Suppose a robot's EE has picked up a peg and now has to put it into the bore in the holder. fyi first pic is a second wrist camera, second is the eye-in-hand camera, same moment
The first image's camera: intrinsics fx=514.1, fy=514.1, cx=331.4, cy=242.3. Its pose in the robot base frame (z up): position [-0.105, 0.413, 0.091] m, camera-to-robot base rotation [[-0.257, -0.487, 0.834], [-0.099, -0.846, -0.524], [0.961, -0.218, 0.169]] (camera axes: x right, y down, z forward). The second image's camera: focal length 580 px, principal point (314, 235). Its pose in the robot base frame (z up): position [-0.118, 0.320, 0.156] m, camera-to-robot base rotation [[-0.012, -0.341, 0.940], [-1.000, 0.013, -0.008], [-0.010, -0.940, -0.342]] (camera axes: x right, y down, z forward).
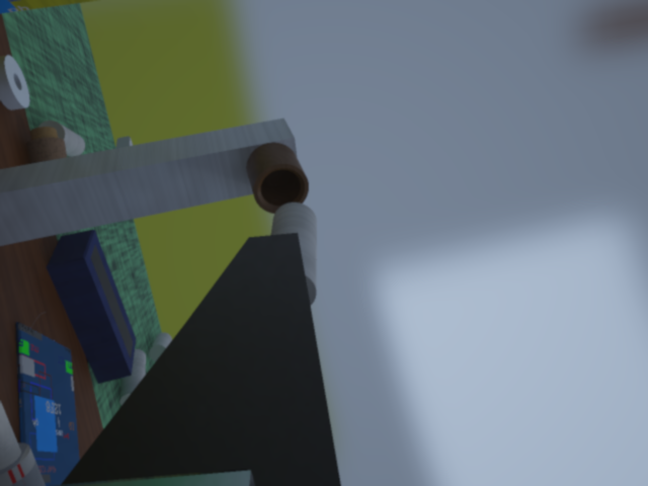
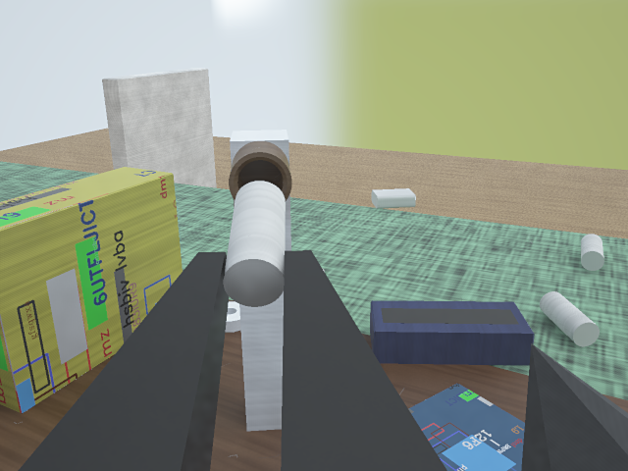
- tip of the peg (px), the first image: (294, 221)
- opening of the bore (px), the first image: (281, 189)
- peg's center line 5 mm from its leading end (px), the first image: (294, 230)
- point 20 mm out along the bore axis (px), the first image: (293, 218)
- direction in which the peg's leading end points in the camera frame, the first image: [-0.02, -0.54, 0.84]
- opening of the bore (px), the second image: (260, 183)
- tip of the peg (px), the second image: (260, 202)
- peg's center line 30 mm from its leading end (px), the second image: (255, 267)
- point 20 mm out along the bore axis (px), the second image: (260, 201)
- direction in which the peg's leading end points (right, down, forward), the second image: [-0.04, -0.56, 0.83]
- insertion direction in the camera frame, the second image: [-0.08, -0.34, 0.94]
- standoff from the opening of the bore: 22 mm
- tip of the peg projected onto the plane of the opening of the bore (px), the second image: (260, 182)
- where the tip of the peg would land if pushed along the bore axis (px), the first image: (282, 189)
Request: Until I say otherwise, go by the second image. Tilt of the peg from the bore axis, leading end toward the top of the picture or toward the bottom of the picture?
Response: up
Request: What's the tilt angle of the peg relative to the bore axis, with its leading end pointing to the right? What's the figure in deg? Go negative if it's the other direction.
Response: 3
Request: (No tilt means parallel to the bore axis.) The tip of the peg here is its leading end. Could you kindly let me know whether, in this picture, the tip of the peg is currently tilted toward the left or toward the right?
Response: The tip is tilted toward the right.
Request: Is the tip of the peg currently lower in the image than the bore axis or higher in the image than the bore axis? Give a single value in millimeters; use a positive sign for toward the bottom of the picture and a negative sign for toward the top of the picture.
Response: 0
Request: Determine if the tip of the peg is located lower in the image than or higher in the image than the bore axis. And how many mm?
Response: 0 mm
